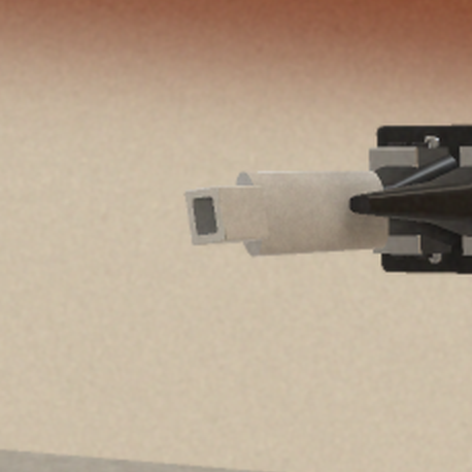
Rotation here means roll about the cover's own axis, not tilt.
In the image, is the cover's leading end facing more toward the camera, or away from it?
Toward
